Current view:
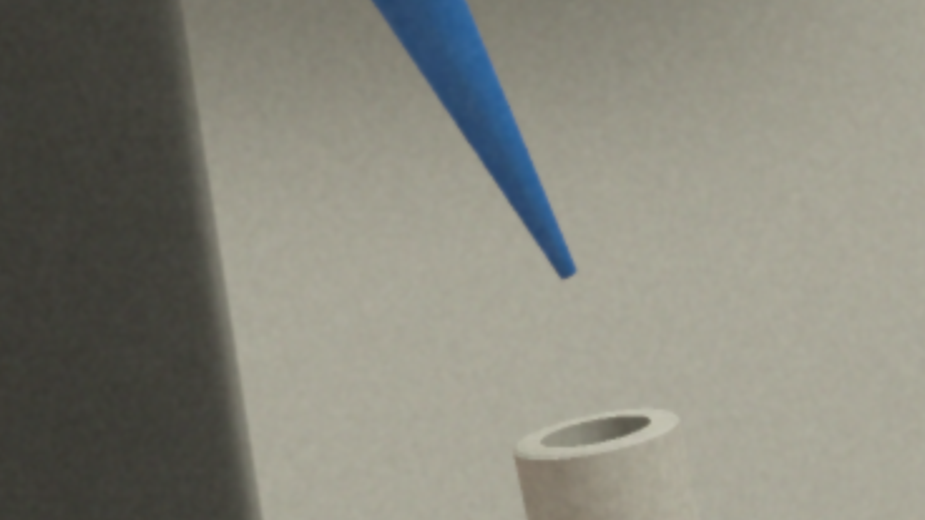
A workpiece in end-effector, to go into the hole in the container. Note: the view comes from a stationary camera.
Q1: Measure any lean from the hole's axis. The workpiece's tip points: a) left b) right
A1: b
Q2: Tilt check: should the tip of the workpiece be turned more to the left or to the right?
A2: left
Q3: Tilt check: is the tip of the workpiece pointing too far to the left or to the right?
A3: right
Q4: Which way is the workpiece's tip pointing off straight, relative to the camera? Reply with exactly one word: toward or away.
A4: away
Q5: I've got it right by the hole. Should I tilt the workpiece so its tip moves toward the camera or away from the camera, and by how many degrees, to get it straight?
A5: Tip toward the camera, 6°
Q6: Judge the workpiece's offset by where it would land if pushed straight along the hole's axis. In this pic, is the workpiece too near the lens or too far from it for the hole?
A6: Too near
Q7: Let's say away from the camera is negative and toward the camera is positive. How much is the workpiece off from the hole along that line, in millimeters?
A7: +9.2 mm
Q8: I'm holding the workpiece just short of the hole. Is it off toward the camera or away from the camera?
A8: It's off toward the camera.
